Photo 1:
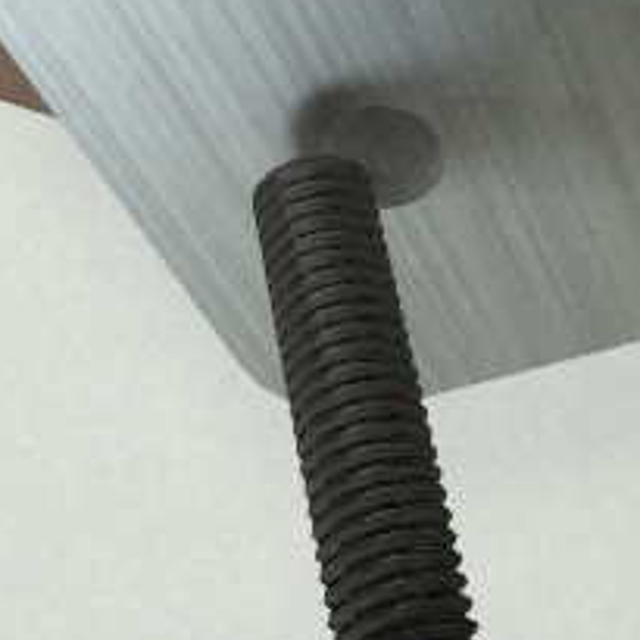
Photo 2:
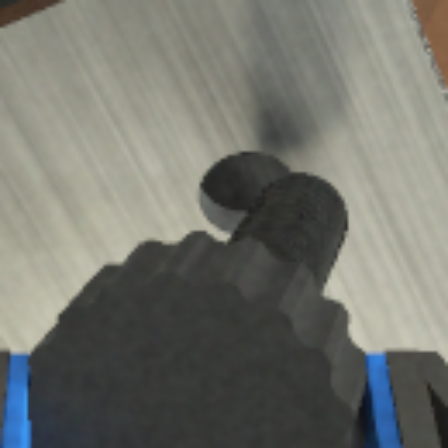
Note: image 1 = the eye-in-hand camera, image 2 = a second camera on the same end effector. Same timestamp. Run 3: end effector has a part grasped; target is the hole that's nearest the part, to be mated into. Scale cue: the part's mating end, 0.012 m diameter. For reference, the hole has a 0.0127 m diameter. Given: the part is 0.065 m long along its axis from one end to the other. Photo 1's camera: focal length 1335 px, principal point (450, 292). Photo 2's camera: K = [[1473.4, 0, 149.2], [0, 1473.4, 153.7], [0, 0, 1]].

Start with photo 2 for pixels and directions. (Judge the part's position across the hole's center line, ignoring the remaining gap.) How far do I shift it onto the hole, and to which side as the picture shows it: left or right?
6.3 mm to the left

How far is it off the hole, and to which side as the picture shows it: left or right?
6.3 mm to the right

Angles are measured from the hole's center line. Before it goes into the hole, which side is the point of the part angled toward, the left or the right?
It's angled toward the right.

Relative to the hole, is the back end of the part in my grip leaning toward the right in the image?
No

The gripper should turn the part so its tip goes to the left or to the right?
So the tip goes to the left.

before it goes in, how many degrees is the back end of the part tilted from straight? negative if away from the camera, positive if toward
+18°

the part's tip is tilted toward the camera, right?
no
